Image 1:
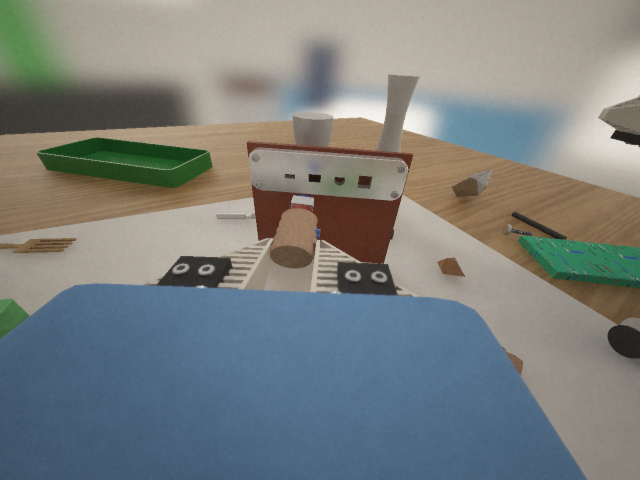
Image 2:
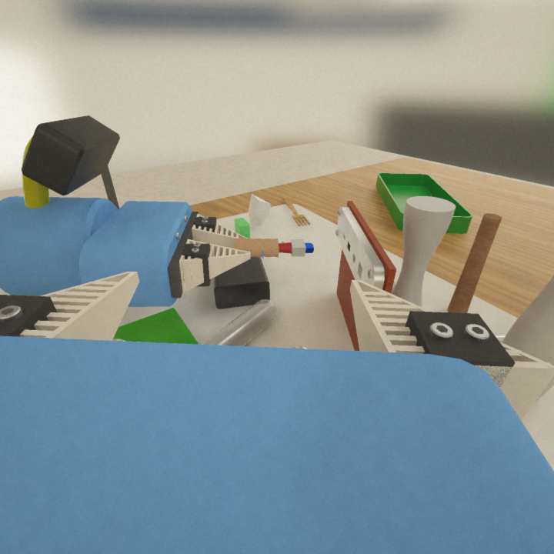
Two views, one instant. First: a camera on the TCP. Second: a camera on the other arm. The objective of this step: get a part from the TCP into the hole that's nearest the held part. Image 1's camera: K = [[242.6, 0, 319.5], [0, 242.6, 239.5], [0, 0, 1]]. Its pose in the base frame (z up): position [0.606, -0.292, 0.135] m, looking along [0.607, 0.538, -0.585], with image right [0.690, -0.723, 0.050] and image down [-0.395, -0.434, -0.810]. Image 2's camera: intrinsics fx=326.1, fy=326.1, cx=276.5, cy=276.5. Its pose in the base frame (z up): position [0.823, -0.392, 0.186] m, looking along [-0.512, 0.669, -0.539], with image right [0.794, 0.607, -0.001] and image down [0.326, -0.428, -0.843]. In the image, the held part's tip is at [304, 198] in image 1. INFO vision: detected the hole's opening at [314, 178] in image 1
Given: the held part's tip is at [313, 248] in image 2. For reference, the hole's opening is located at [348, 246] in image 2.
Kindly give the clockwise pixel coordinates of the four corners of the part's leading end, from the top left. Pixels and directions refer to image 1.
[299, 194], [309, 196], [309, 201], [298, 200]
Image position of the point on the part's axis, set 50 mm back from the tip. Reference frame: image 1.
[294, 241]
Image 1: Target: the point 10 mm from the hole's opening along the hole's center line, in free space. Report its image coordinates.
[313, 183]
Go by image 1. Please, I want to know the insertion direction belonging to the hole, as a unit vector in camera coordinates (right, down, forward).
[0.08, -0.58, 0.81]
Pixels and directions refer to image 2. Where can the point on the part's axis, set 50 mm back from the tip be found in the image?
[250, 247]
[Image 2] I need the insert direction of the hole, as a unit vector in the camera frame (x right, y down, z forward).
[1.00, -0.02, 0.02]
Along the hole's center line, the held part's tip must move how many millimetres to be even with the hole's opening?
27.7 mm
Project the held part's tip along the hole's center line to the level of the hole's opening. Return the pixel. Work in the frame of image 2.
[347, 247]
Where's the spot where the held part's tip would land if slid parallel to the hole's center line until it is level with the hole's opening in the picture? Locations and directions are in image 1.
[309, 181]
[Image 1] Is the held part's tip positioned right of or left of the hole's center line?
Left
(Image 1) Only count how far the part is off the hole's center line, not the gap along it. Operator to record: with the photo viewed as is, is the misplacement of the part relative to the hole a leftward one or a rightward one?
Leftward
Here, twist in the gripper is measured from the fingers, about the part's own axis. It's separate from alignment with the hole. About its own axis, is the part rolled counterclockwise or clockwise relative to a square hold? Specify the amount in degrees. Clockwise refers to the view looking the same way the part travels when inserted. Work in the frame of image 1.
Clockwise, 5°
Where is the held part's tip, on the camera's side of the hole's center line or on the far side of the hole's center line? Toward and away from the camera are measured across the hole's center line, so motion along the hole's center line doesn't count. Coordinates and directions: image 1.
Far side
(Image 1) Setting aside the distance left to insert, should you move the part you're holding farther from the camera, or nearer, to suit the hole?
Nearer
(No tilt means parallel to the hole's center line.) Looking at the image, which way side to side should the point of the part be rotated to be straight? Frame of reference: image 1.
Right
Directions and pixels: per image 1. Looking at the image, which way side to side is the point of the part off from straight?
Left
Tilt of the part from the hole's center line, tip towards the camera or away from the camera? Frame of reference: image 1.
Away
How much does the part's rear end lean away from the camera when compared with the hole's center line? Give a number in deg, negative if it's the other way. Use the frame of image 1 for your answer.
-3
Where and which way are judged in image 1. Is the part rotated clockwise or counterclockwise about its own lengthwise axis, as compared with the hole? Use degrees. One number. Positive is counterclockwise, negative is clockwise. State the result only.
-4
